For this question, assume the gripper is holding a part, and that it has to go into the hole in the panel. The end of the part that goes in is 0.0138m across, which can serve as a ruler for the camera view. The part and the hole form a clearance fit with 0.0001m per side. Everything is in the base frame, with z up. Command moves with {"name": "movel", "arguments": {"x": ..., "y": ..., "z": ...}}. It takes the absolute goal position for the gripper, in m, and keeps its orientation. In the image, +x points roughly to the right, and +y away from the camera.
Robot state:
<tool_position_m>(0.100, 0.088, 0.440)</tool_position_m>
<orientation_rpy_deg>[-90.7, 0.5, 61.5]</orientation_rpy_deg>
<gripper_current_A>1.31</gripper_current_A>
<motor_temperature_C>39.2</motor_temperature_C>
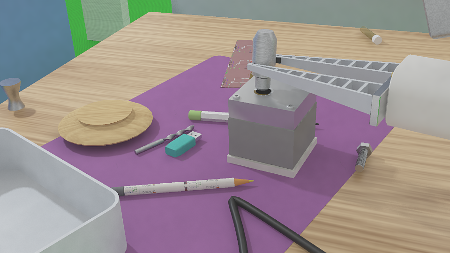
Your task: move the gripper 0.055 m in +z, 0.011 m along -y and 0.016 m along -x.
{"name": "movel", "arguments": {"x": 0.084, "y": 0.077, "z": 0.495}}
